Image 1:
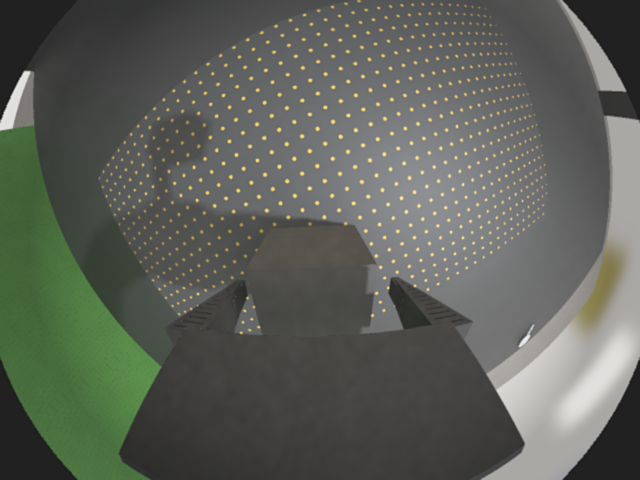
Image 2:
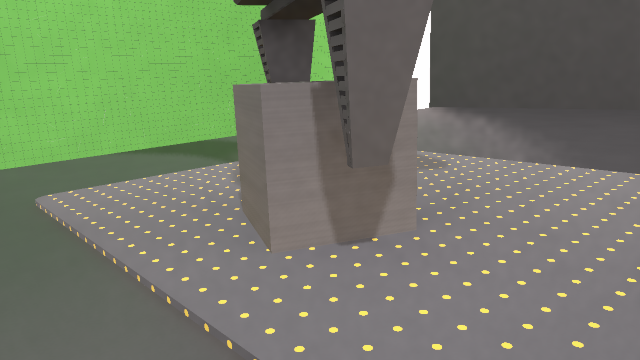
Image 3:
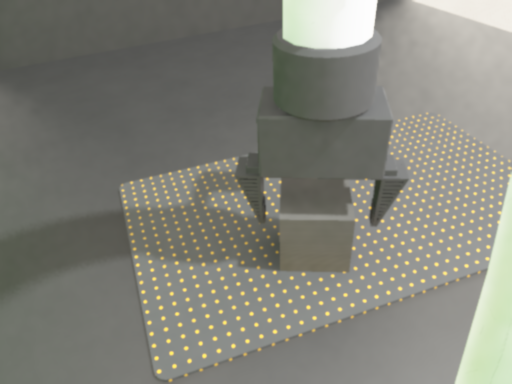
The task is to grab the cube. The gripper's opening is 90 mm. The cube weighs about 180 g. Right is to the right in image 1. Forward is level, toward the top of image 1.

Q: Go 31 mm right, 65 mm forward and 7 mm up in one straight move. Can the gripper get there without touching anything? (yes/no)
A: no
